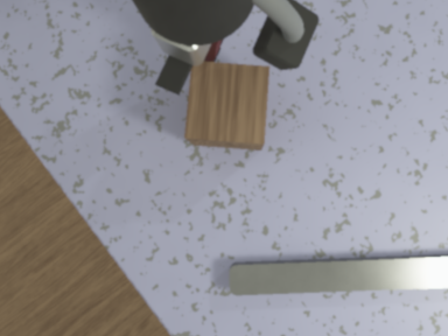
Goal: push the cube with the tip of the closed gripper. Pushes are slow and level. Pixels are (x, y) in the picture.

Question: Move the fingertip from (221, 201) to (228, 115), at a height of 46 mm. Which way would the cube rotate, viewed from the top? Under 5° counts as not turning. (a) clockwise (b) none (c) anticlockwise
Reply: b
